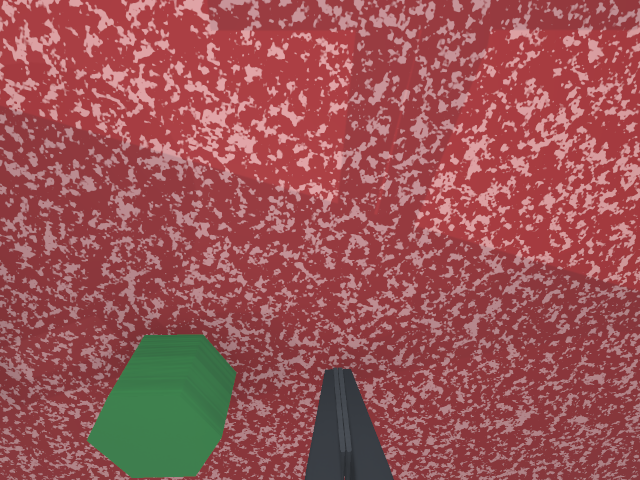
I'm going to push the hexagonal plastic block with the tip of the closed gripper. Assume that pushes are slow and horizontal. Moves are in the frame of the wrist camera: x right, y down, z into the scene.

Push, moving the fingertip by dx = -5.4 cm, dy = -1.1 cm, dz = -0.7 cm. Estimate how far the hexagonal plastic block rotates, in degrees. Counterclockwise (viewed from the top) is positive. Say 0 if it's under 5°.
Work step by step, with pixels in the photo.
The push goes from (337, 381) to (195, 359).
In the photo, it goes mostly left.
The center of mass is at (169, 403). Projected to the push's height, it's at (176, 384).
The push's line passes above the center of mass.
Pushing left, above the center of mass, turns it counterclockwise.
Answer: 17

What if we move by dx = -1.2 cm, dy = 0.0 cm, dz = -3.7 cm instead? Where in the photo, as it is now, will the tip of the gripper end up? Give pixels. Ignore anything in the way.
(301, 425)
